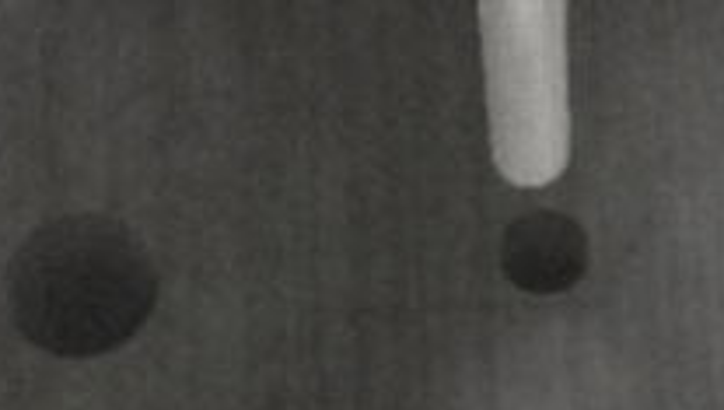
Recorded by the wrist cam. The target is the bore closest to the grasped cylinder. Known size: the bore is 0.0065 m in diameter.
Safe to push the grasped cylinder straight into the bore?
Yes. It's lined up and straight, so push it straight in.
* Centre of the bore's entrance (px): (543, 251)
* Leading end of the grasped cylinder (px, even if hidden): (531, 156)
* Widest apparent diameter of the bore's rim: 95 px
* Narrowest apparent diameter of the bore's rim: 86 px
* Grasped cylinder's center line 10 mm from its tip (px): (525, 63)
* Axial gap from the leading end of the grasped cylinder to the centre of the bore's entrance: 12.7 mm
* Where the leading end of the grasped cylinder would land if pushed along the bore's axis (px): (536, 255)
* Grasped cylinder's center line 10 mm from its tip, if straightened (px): (526, 63)
